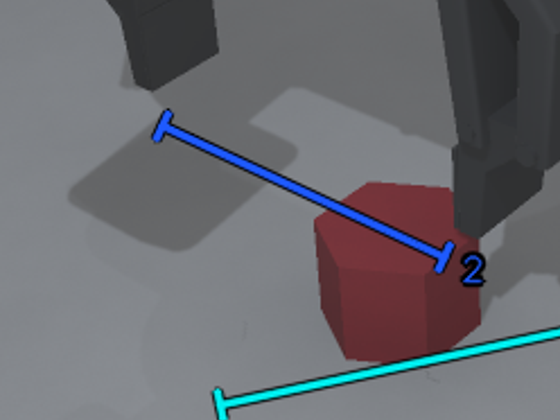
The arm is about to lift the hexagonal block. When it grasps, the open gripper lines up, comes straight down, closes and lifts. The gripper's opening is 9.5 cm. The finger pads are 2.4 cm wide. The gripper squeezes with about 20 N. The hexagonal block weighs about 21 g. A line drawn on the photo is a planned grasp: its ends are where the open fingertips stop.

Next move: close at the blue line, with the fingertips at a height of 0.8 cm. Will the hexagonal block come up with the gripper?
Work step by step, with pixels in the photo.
Open fingertips: (162, 126) and (444, 257)
Way in: a finger hits the hexagonal block at (452, 191).
Answer: No.
